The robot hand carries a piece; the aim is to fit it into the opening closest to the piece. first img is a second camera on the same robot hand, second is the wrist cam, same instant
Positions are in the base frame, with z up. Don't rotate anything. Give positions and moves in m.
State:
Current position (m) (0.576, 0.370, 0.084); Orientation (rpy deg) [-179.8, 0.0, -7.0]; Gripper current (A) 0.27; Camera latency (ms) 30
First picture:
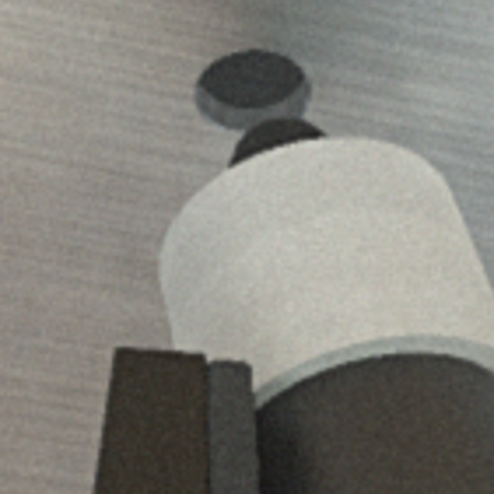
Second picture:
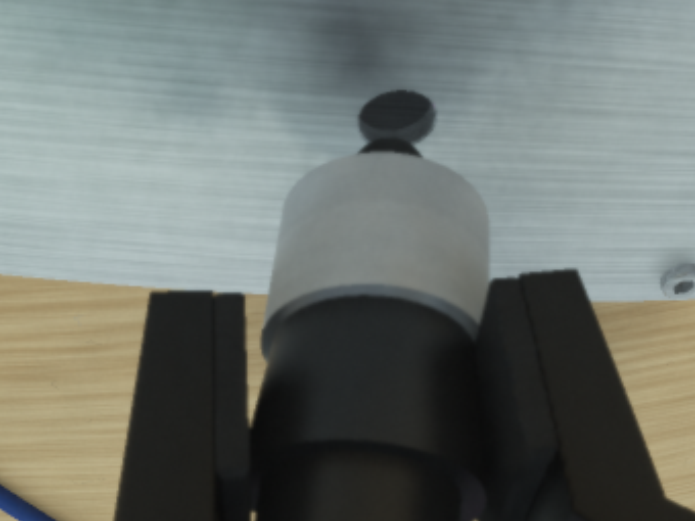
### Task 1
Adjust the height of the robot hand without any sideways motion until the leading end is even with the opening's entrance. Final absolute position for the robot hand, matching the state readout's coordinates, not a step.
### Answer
(0.576, 0.370, 0.078)
